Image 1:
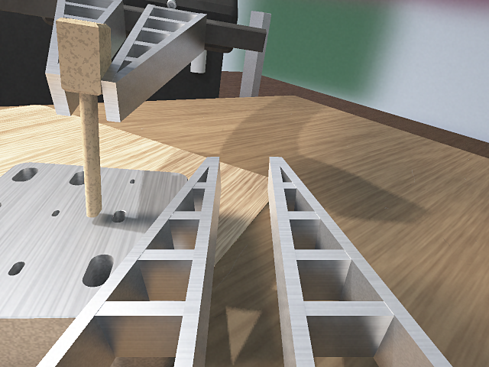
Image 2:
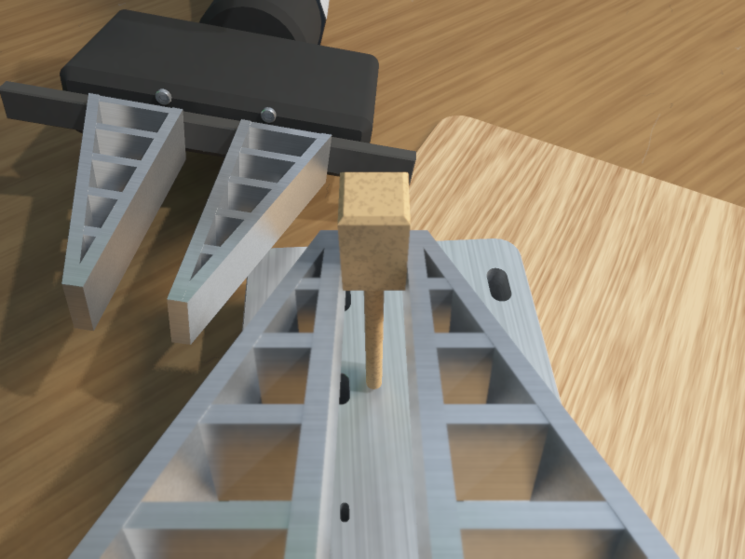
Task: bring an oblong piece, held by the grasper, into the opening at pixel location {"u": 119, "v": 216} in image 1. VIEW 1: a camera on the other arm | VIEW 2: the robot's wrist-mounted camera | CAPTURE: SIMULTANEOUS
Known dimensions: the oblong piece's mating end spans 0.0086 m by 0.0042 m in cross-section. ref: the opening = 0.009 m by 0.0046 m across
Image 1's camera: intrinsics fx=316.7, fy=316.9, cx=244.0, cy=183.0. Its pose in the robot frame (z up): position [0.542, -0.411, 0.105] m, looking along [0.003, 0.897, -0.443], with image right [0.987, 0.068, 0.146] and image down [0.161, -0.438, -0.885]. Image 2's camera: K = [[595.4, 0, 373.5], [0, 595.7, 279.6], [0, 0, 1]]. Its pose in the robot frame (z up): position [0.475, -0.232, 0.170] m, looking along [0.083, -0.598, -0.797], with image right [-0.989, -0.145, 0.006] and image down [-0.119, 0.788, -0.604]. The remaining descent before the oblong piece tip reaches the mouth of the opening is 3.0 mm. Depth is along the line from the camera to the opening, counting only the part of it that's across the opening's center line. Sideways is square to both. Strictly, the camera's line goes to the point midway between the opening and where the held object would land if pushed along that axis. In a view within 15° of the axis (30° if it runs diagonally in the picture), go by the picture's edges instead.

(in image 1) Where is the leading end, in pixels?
(94, 211)

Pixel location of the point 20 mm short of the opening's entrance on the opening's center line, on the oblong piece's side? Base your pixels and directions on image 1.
(117, 173)

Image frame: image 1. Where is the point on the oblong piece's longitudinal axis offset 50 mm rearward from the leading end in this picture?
(87, 83)

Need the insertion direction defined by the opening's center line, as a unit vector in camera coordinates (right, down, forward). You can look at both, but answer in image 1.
[-0.15, 0.88, 0.44]

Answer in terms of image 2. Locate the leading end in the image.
(373, 374)

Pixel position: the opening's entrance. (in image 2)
(340, 388)

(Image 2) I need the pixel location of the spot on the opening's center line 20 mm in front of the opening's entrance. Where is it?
(337, 350)

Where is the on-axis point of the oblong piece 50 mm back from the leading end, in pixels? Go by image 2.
(373, 260)

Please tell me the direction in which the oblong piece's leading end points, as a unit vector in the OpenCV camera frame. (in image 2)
[0.00, 0.57, 0.82]

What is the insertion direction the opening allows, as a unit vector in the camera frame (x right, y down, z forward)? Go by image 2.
[-0.01, 0.60, 0.80]

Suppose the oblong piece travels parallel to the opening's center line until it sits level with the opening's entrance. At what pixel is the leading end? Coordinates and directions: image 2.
(373, 379)

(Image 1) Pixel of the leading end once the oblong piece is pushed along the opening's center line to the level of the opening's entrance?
(94, 218)

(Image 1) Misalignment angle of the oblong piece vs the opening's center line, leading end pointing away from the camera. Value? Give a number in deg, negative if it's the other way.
-2

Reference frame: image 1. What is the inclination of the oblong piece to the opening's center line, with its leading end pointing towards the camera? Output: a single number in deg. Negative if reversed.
+2

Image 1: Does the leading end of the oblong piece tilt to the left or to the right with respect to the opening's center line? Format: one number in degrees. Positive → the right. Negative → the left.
-1
